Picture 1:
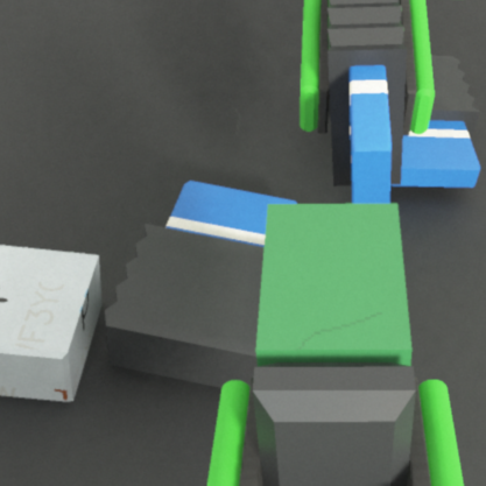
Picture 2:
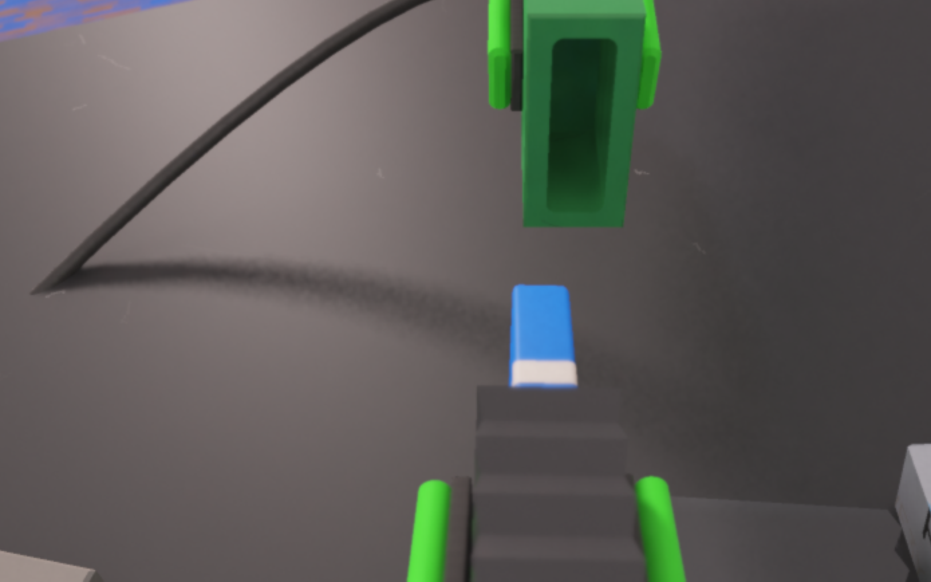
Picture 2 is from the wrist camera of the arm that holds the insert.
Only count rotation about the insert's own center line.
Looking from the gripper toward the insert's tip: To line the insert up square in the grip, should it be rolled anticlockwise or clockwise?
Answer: anticlockwise

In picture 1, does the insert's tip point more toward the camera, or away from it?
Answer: toward

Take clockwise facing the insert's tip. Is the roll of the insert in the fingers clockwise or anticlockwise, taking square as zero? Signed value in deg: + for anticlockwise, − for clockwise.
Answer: 3.8

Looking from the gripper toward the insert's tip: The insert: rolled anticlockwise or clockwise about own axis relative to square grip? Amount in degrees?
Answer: 3.8 deg clockwise
